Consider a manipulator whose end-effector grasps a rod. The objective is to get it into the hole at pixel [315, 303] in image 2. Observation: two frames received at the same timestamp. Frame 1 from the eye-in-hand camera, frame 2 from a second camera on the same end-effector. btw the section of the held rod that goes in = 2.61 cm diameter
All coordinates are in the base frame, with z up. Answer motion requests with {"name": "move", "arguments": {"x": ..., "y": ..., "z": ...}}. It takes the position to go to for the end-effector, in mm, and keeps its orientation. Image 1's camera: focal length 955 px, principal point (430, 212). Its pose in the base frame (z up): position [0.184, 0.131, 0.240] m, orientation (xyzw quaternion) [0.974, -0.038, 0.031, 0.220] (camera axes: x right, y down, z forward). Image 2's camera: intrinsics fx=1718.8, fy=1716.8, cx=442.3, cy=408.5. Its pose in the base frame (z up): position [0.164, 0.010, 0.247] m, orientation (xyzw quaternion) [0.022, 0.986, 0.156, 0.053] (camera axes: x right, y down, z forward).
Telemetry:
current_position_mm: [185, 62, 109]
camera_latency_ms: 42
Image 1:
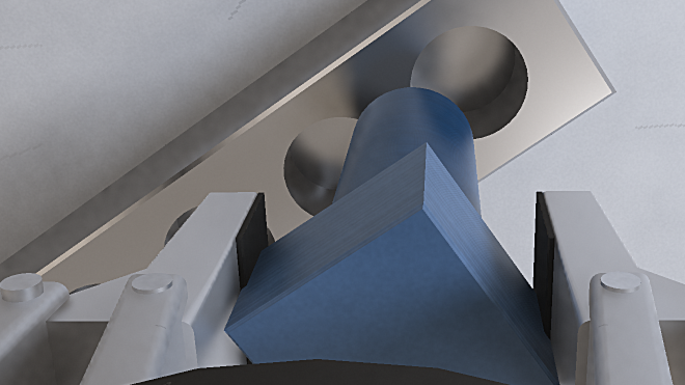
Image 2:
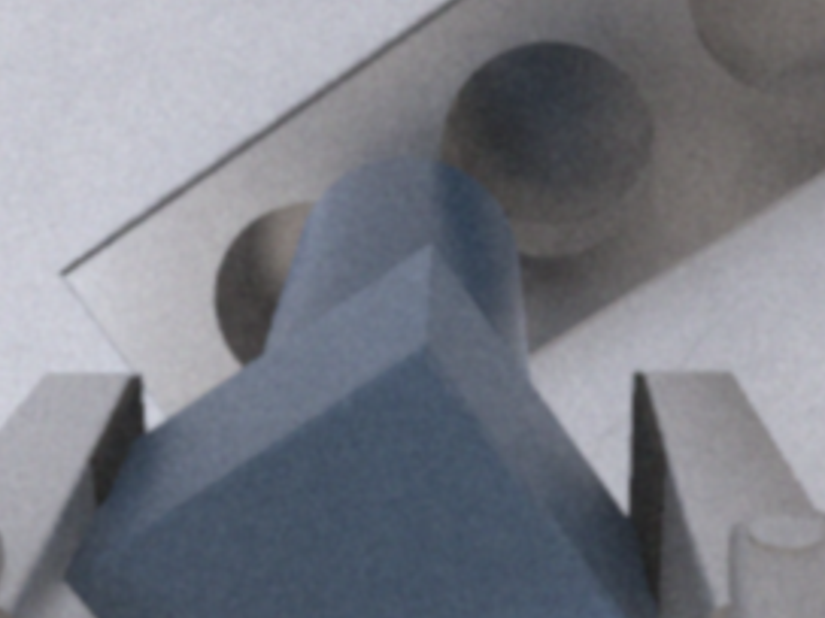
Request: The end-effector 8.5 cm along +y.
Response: {"name": "move", "arguments": {"x": 185, "y": 147, "z": 109}}
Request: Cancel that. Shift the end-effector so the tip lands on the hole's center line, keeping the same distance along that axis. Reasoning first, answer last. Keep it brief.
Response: Now at [185, 62, 109]
Move by [14, 8, 0]
x: 185 + 14 = 199
y: 62 + 8 = 70
z: 109 + 0 = 109
So: {"name": "move", "arguments": {"x": 199, "y": 70, "z": 109}}
